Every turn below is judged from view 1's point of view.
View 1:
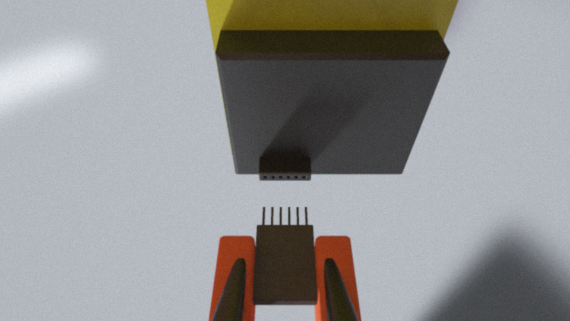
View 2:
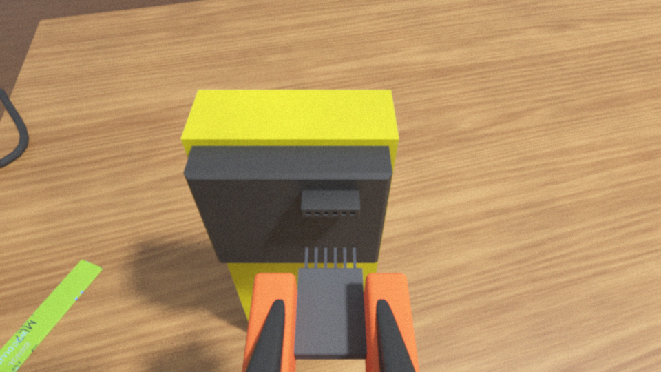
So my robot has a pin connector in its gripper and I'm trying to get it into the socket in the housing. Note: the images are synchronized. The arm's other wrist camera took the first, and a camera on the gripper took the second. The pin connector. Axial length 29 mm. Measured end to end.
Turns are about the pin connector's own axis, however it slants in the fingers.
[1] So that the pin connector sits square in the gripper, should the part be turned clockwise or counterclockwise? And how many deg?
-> 0.0°

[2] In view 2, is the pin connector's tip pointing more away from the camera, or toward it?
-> away
